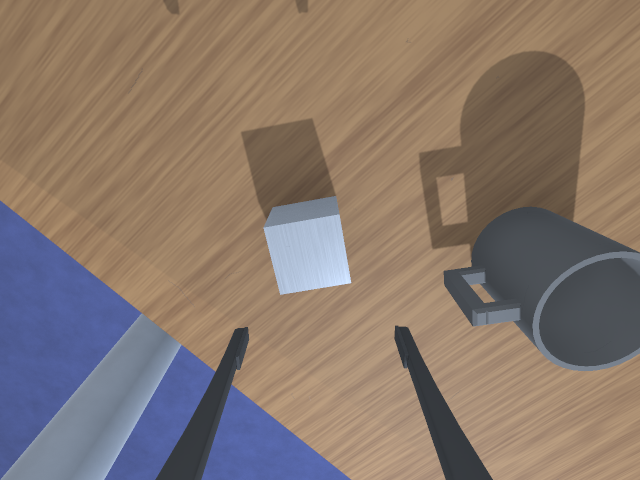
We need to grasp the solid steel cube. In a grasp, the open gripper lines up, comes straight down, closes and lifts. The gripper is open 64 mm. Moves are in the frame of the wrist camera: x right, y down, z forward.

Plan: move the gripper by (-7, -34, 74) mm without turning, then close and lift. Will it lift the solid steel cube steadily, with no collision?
Yes.

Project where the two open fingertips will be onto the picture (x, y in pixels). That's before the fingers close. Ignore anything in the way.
(260, 251) and (359, 250)

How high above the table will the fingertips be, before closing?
43 mm

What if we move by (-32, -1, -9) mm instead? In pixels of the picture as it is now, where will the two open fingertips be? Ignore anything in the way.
(168, 335) and (322, 333)

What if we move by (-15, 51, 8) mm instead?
(219, 438) and (358, 437)

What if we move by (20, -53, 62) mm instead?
(301, 220) and (406, 219)

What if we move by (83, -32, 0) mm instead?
(436, 260) and (582, 259)

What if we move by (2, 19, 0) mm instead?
(254, 375) and (399, 374)

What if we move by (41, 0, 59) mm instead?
(335, 307) and (442, 306)

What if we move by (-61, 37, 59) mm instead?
(166, 368) and (272, 367)

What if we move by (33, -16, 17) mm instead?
(323, 291) and (455, 289)
